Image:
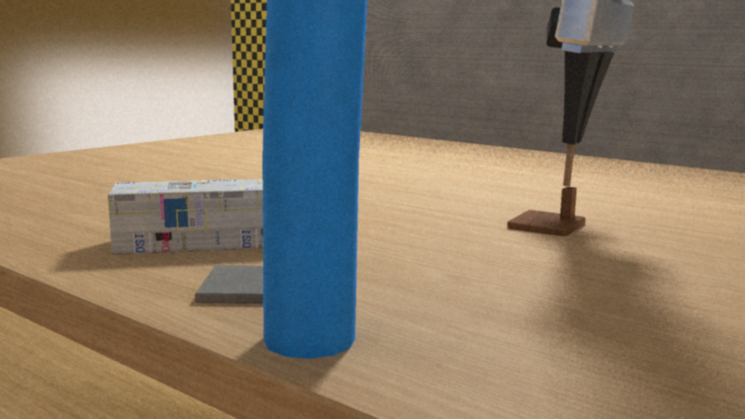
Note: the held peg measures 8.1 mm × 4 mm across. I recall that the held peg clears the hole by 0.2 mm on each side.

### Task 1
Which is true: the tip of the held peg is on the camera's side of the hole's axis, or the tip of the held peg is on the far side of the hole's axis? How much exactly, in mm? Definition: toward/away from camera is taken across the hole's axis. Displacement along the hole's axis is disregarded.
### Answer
Hard to tell from this view: somewhere between 12.0 mm to the camera's side and 7.0 mm to the far side. I'd look again from closer, or from another side.

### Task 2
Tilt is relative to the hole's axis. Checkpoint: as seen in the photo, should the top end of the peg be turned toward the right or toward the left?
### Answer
left

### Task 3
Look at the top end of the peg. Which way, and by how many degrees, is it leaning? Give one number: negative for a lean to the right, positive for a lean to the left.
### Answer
-2°

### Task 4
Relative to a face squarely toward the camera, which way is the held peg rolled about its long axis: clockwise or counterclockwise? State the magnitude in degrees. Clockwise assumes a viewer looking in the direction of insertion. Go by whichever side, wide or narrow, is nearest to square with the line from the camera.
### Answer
Can't tell exactly from this view: somewhere between 40° clockwise and 5° counterclockwise. I'd look again from closer, or from another side.

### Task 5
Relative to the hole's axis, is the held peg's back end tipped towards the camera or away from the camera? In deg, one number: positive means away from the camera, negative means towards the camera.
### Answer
7

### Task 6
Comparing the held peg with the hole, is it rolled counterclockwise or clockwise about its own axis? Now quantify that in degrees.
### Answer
Hard to tell from this view: somewhere between 14° clockwise and 31° counterclockwise. A closer look or another angle would help.
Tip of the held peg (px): (566, 185)
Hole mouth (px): (569, 188)
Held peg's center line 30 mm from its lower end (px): (570, 149)
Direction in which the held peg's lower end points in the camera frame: [-0.08, 0.99, 0.11]
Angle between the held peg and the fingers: 11°
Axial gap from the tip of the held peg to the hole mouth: 2.8 mm
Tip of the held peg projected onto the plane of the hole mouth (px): (566, 189)
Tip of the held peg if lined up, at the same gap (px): (569, 184)
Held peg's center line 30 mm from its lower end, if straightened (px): (569, 149)
